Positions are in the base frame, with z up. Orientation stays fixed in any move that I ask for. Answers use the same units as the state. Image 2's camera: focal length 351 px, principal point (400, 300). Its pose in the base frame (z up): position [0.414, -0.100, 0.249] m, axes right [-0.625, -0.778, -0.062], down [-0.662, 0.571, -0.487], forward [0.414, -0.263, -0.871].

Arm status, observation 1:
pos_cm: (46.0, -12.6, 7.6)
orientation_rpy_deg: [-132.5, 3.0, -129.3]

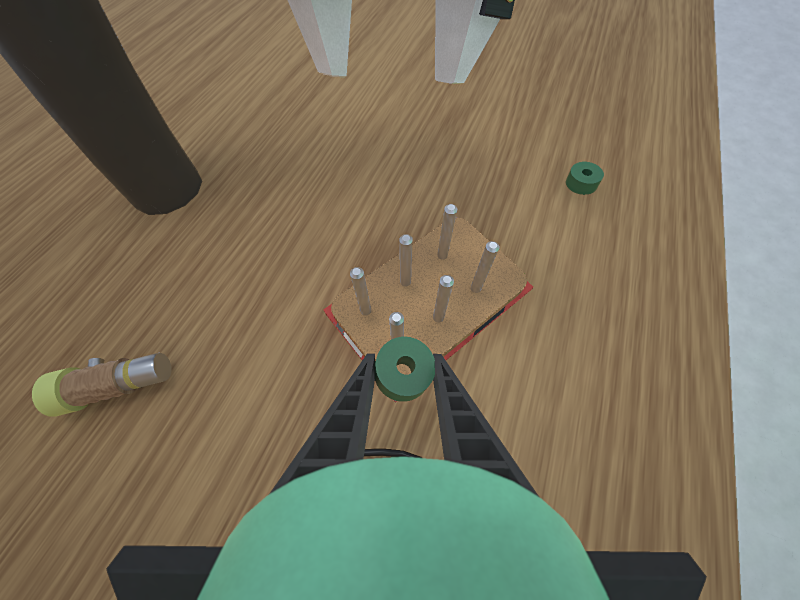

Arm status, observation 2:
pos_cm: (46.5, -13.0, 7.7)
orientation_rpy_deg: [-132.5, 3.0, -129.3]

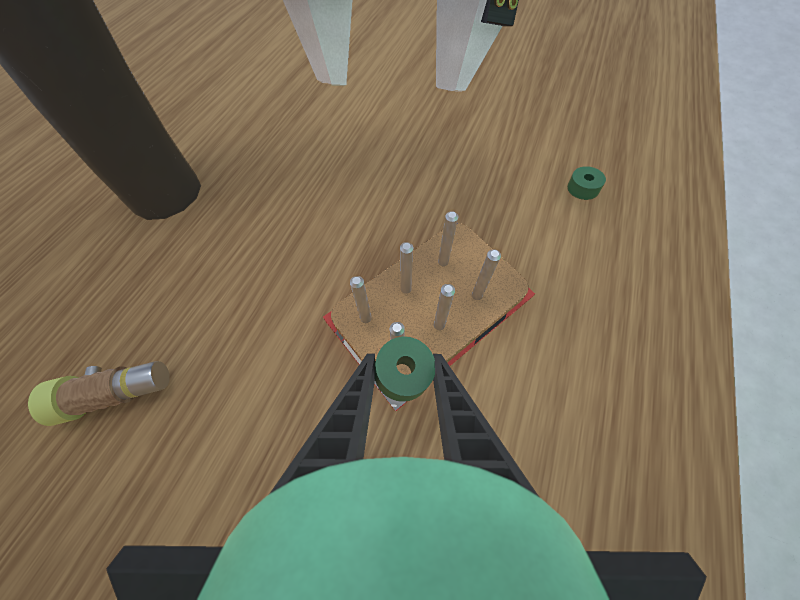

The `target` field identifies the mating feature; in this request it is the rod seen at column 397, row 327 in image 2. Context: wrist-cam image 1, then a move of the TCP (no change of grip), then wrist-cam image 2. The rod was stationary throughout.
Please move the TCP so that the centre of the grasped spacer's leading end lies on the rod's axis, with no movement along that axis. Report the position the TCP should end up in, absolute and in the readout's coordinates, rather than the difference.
(48.7, -14.4, 7.9)
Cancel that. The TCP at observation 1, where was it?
(46.0, -12.6, 7.6)
